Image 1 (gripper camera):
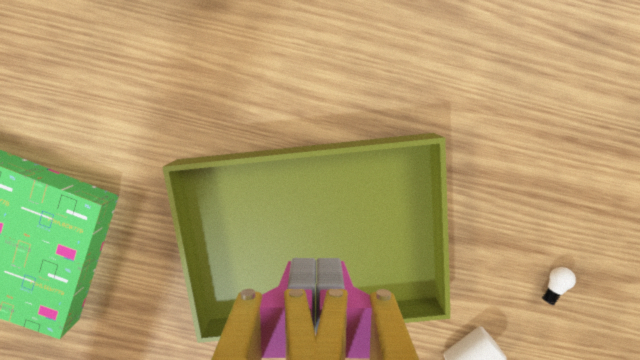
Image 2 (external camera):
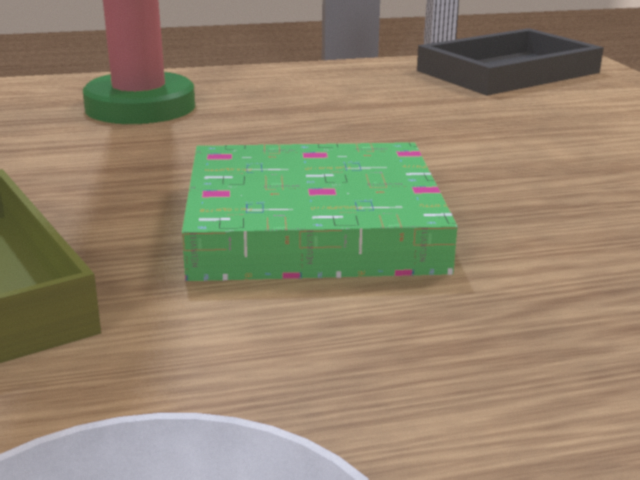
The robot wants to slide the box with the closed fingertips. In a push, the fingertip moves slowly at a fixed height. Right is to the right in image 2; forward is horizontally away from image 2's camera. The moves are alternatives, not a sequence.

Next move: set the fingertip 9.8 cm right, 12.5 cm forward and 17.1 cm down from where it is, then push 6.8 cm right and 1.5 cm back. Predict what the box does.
It slides, and turns counterclockwise by about 20° (seen from above).

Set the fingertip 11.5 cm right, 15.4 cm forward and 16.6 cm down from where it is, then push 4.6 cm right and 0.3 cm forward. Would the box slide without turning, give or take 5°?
Yes

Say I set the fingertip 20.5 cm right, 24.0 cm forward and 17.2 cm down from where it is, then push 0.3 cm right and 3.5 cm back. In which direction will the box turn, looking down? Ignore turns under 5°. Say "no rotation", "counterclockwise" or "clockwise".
no rotation

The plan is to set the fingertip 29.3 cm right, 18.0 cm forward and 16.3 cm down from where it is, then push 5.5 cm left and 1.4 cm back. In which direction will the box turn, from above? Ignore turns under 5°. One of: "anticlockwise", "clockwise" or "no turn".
no turn
